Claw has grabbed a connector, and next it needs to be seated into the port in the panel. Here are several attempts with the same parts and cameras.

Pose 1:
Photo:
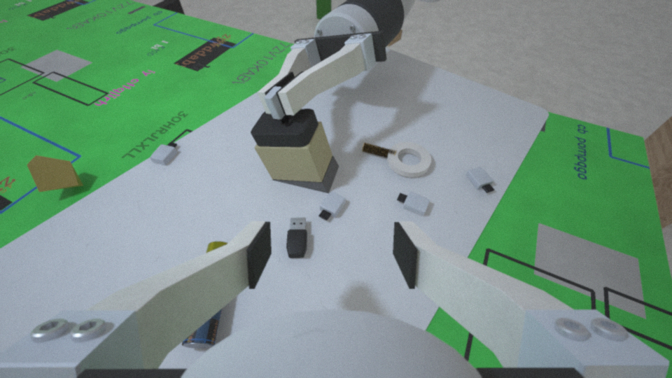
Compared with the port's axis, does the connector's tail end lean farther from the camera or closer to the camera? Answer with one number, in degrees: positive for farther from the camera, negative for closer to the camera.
-1
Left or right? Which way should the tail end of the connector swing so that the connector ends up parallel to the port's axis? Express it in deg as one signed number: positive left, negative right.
-1
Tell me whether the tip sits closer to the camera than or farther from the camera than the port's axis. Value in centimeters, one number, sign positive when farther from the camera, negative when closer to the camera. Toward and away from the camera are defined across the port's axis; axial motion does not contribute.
+0.4
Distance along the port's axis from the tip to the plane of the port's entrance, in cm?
0.0 cm

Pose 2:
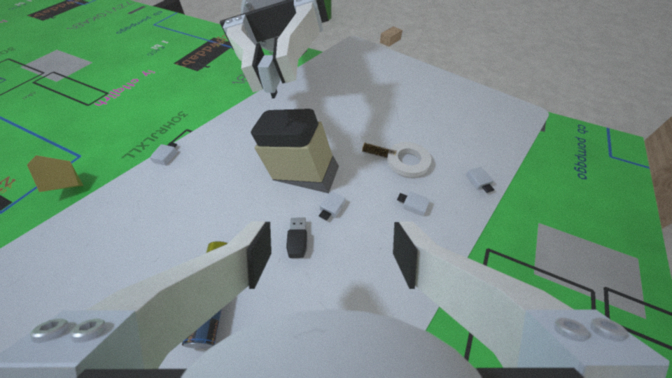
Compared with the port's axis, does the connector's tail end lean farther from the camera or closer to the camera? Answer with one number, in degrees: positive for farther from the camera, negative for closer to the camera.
-7
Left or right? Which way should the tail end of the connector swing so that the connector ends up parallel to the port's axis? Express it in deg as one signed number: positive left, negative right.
+8
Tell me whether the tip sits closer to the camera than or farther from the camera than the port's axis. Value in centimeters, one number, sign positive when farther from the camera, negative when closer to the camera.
-0.3
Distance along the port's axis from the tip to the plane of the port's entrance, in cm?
2.6 cm

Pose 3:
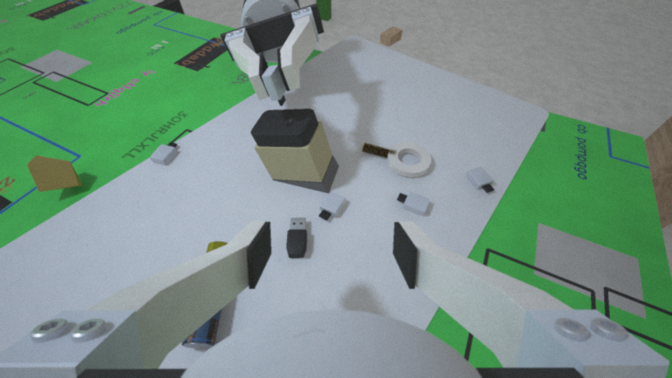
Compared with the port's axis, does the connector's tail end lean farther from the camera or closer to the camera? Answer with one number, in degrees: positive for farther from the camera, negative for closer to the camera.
+1
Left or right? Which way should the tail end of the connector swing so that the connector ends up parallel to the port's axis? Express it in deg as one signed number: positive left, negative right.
0
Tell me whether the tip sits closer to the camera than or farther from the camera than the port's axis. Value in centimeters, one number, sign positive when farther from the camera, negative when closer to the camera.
+0.2
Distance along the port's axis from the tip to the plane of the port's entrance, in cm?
1.6 cm

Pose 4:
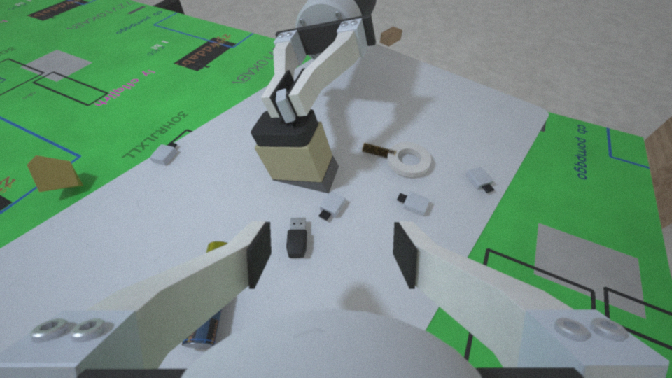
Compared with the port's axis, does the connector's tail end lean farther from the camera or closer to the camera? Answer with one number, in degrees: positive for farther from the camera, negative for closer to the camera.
0
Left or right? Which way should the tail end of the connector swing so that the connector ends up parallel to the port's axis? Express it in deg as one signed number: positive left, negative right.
-3
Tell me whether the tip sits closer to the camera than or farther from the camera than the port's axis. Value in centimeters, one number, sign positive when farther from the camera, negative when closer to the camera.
-0.5
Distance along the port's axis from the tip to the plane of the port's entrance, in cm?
0.0 cm

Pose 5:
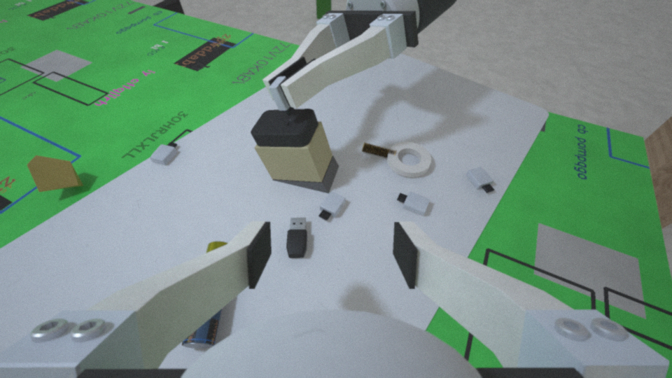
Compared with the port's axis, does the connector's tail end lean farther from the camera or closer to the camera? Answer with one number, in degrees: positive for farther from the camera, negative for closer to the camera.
+2
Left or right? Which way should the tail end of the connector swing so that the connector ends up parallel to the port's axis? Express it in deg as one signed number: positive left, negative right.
-3
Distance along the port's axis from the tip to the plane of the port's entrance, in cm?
0.7 cm

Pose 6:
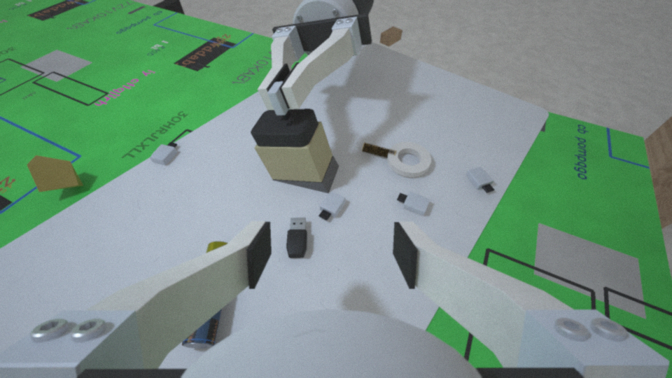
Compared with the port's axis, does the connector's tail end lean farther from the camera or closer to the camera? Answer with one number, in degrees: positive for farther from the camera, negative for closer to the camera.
0
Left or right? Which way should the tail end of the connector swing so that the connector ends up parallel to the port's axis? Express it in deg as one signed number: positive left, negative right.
0
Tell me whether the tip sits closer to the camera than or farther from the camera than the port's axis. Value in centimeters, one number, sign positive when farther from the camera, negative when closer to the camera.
0.0
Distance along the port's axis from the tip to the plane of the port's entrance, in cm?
0.5 cm

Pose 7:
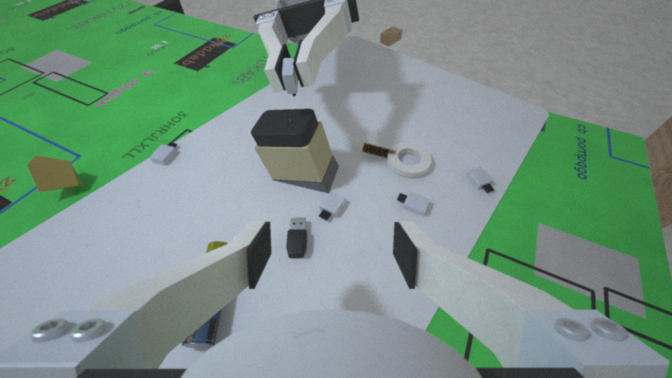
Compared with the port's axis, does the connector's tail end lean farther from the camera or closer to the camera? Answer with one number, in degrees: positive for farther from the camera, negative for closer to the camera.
-23
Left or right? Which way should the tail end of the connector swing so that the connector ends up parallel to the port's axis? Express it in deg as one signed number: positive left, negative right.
+4
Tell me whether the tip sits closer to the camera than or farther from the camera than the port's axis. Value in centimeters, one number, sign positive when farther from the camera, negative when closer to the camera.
+0.3
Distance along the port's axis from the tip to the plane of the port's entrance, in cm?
2.0 cm

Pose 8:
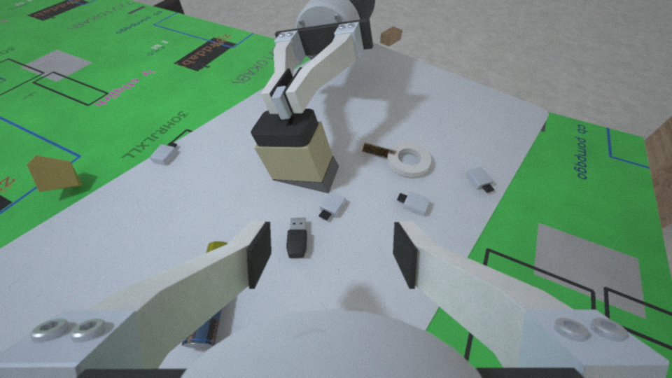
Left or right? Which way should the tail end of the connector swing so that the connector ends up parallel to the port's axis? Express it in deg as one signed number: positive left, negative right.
-1
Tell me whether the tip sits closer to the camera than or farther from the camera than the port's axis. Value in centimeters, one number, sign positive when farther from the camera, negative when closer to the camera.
+0.1
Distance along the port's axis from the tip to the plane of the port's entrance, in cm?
0.0 cm
